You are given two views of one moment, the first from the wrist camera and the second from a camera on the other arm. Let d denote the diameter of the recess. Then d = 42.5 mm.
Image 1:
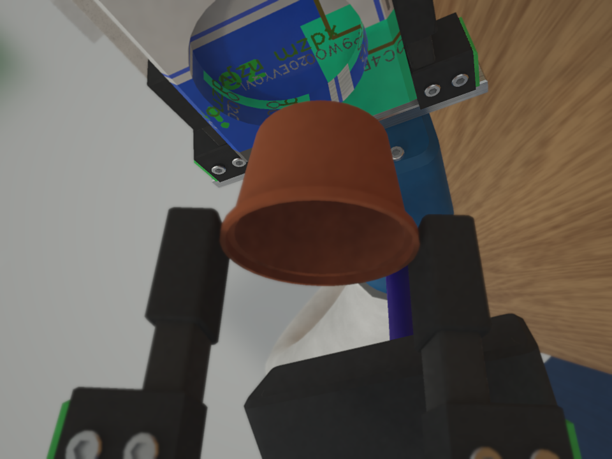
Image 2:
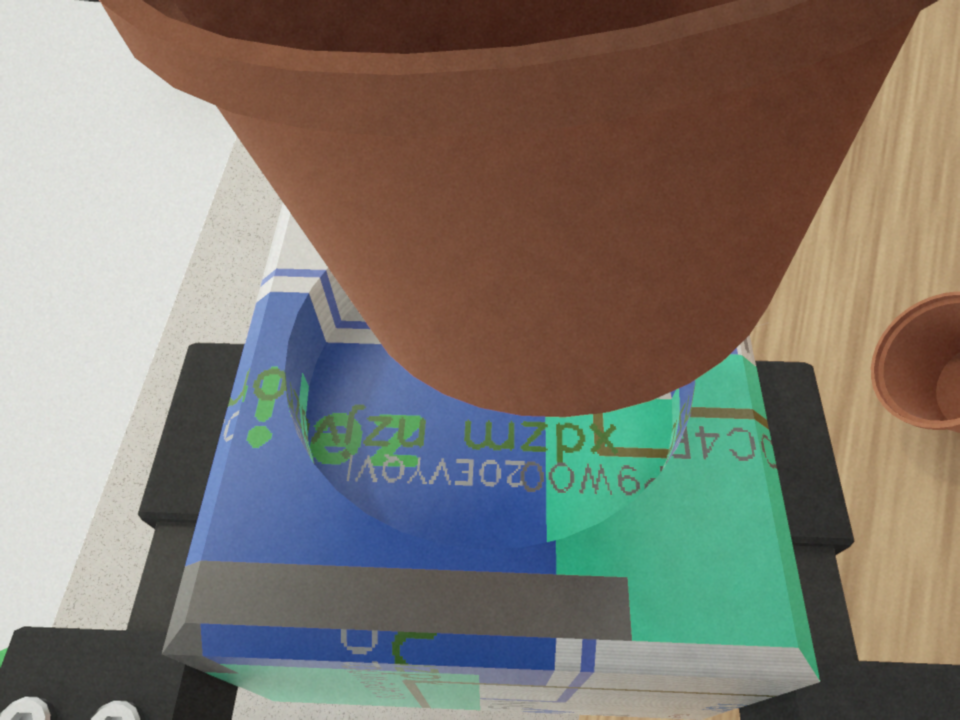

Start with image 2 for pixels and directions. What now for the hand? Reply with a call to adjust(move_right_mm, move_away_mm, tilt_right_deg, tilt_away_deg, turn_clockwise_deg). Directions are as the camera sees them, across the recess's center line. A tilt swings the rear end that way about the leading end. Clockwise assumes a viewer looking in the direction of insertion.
adjust(-5.2, 5.7, 9, -3, 0)
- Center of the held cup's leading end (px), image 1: (321, 149)
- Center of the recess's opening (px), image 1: (280, 65)
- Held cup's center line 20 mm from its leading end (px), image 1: (319, 228)
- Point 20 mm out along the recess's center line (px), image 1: (288, 129)
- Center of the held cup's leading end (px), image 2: (559, 239)
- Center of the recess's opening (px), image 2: (489, 347)
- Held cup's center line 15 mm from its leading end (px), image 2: (542, 35)
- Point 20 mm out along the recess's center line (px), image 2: (491, 210)
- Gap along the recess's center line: 23.5 mm
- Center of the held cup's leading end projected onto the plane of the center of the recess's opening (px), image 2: (537, 399)
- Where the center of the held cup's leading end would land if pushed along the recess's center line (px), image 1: (308, 74)

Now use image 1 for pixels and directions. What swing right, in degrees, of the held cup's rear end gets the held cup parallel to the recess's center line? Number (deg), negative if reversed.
+9.2

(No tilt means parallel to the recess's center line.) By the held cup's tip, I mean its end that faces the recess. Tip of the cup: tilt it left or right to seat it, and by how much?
Left by 9.2°
